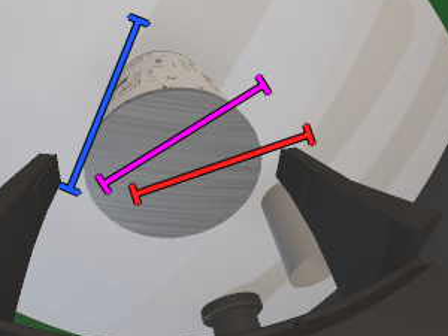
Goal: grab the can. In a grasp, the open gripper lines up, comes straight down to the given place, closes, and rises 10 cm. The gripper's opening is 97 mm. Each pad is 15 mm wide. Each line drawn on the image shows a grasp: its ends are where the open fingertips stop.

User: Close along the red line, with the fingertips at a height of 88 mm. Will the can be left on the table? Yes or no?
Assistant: Yes
